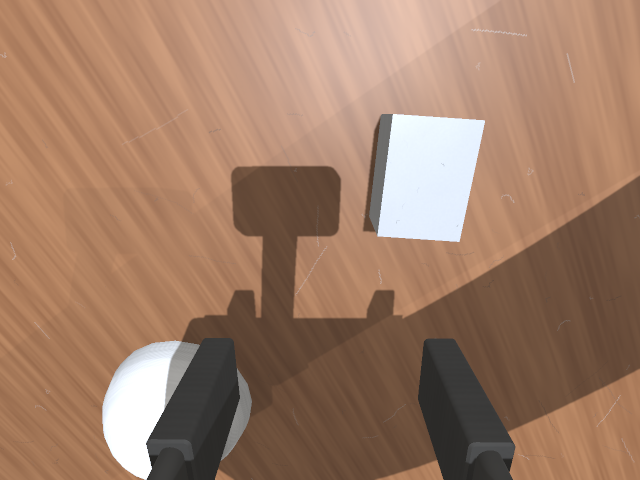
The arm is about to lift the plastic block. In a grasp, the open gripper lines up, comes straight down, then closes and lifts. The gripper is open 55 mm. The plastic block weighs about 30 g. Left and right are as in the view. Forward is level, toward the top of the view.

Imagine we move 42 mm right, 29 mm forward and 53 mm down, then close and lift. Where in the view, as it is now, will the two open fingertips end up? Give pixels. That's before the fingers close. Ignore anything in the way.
(363, 225) and (497, 225)

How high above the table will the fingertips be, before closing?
9 mm

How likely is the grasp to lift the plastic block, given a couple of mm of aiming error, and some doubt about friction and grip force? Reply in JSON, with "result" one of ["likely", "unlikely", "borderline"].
{"result": "likely"}
